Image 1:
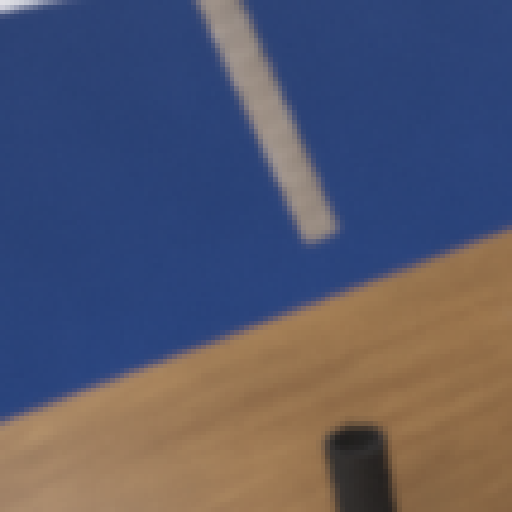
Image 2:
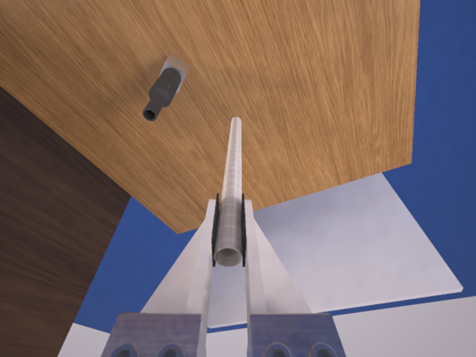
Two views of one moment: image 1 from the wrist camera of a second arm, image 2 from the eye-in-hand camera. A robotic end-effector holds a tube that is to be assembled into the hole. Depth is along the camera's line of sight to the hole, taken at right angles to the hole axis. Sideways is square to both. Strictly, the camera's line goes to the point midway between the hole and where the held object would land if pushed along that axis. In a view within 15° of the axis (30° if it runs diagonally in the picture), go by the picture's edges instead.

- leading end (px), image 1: (320, 231)
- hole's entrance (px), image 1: (354, 438)
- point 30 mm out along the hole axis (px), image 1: (332, 309)
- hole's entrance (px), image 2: (149, 115)
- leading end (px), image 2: (236, 121)
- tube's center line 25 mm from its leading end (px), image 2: (235, 130)
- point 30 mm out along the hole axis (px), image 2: (139, 132)
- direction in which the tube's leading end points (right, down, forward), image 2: [0.01, -0.50, 0.87]
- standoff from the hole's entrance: 11 mm
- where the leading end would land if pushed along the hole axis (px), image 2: (236, 115)
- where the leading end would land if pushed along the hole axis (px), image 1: (327, 272)

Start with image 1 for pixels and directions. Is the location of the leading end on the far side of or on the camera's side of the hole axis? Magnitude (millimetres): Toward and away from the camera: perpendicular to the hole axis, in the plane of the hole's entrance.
80 mm to the far side

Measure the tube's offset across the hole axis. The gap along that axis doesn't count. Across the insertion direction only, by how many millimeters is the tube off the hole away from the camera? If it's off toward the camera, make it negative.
+80 mm

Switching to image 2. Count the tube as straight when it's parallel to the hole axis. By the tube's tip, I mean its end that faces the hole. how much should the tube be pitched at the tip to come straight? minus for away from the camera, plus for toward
+12°

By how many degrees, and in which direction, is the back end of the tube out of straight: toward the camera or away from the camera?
12°, toward the camera

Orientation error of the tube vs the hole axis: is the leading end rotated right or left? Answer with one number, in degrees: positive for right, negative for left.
6

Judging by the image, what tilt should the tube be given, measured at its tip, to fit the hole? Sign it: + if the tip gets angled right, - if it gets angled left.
-6°
